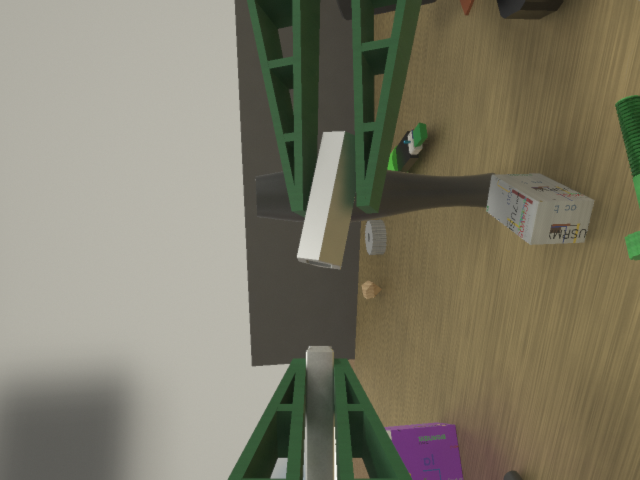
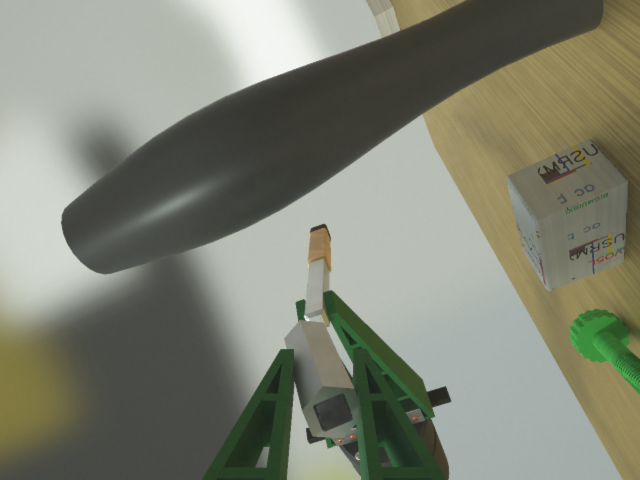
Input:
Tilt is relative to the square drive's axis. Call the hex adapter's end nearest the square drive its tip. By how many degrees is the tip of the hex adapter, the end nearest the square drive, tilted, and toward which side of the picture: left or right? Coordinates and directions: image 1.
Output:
11.4° to the left
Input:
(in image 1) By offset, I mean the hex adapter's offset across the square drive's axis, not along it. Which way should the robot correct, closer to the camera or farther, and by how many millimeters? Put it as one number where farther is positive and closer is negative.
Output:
-7.9 mm
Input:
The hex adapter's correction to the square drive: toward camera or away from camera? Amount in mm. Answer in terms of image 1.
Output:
Toward camera, 7.9 mm.
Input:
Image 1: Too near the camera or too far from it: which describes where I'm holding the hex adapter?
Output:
Too far from it.
